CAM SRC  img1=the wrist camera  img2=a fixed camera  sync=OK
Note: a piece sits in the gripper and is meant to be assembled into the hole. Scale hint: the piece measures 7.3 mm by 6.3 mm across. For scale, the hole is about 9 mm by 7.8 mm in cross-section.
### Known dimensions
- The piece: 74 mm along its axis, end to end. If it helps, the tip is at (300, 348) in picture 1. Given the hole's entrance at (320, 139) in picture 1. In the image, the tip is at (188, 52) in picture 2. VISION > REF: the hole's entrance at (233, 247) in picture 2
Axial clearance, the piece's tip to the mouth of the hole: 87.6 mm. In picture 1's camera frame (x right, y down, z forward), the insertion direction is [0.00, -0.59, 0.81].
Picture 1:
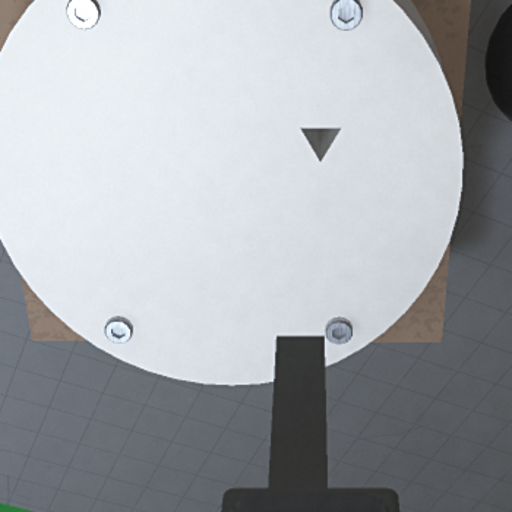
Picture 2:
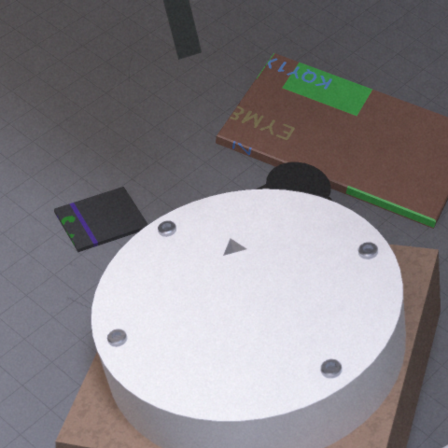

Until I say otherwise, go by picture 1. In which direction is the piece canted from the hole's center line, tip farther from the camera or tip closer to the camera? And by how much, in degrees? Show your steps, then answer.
Tip at (300, 348)
30 mm back along its center line: (298, 459)
If it were straight, that would be at (299, 467)
The difference has a component of 7.6 px closer to the camera
At about 6.16 px/mm, that's 7.6 / 6.16 = 1.2 mm
Its rear end leans asin(1.2 / 30) = 2° that way, so its tip points farther from the camera
Answer: farther, 2°
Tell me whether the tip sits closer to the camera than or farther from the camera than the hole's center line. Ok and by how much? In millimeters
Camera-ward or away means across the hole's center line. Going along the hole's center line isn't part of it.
closer, 0.3 mm
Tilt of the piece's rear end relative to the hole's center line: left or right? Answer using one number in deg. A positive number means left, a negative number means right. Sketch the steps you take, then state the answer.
Tip at (300, 348)
30 mm back along its center line: (298, 459)
If it were straight, that would be at (299, 467)
The difference has a component of 0.2 px left
At about 7.71 px/mm, that's 0.2 / 7.71 = 0.0 mm
Its rear end leans asin(0.0 / 30) = 0° that way
Answer: 0
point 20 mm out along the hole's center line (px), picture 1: (321, 175)
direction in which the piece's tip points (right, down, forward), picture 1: [0.00, -0.55, 0.83]
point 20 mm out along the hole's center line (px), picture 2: (225, 206)
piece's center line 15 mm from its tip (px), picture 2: (178, 10)
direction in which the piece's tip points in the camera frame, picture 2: [0.22, 0.69, 0.69]
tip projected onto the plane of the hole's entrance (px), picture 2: (229, 255)
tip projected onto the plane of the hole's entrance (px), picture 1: (303, 138)
